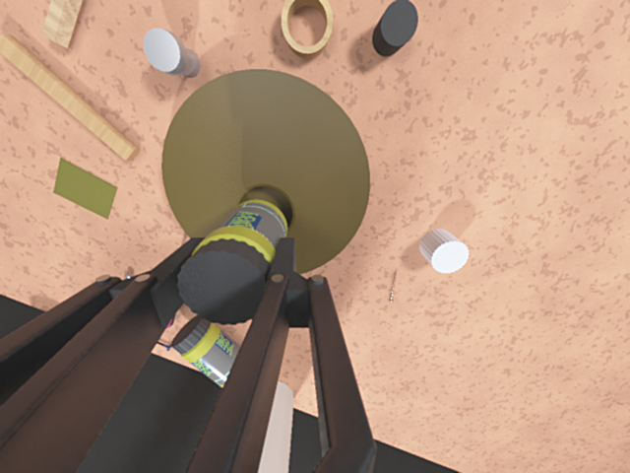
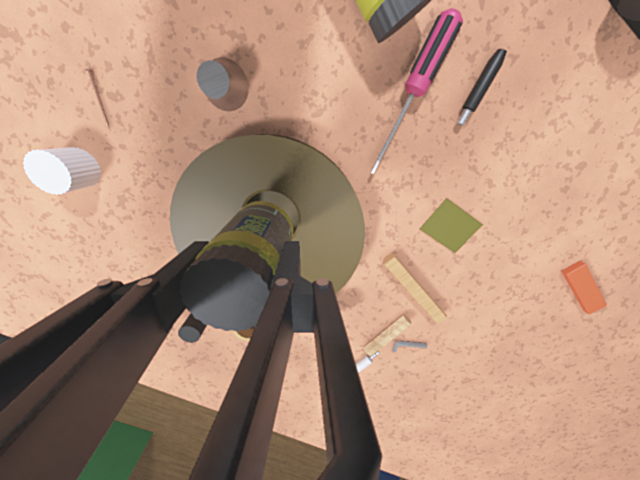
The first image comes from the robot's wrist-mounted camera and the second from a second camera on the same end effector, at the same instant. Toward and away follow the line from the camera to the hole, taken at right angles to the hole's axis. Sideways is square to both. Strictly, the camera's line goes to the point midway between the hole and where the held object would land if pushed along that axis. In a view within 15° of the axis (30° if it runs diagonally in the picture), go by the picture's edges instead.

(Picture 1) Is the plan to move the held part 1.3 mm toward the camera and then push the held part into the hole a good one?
Yes. It's already straight, so go ahead.
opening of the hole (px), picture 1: [265, 213]
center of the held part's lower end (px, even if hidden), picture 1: [259, 226]
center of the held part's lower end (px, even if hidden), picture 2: [264, 228]
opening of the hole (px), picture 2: [270, 218]
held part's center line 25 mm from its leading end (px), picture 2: [255, 244]
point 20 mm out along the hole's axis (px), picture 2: [265, 228]
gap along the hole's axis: 24.0 mm
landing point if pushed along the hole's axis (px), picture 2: [270, 217]
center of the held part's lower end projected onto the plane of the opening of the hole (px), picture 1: [265, 215]
